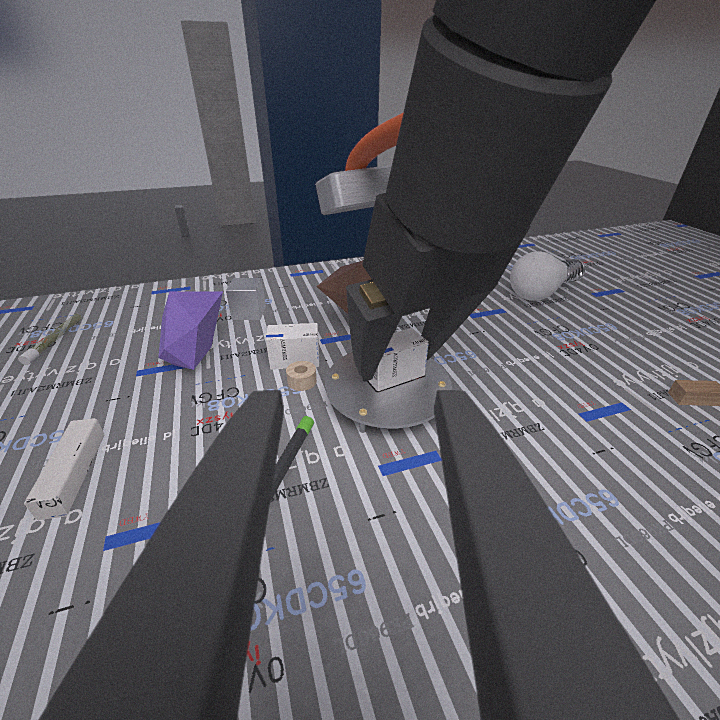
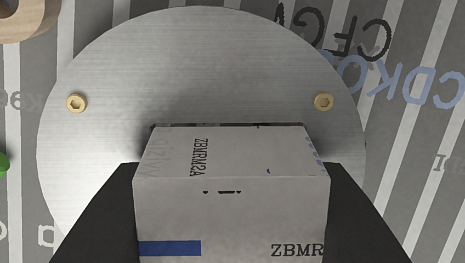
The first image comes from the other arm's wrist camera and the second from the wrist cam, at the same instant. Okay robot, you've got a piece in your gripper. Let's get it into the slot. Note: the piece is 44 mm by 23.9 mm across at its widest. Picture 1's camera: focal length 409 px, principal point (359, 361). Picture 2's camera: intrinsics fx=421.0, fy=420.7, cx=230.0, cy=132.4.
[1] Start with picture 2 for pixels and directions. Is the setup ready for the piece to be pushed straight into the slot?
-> Yes. It's lined up and straight, so push it straight in.

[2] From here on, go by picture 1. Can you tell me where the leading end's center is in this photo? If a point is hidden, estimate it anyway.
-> (394, 375)

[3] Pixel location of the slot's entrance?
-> (393, 375)

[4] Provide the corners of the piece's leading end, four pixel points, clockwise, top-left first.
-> (362, 374), (408, 360), (425, 375), (377, 391)

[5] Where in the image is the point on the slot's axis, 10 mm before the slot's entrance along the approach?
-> (394, 365)

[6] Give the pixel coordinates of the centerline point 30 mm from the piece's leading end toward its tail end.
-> (396, 343)

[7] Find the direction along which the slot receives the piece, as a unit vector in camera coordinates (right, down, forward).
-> [0.00, 0.81, 0.58]

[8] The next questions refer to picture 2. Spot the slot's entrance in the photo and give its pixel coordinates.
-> (228, 163)

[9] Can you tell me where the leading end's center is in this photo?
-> (229, 163)

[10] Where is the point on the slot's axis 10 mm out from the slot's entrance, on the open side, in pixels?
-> (229, 178)

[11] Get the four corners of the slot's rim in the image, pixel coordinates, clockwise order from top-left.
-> (148, 123), (307, 122), (301, 199), (154, 201)

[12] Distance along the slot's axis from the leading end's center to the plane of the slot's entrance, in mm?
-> 0.2 mm

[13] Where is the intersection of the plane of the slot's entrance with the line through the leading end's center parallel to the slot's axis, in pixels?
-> (229, 163)

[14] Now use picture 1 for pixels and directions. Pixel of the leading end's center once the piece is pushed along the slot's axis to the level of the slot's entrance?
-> (394, 375)
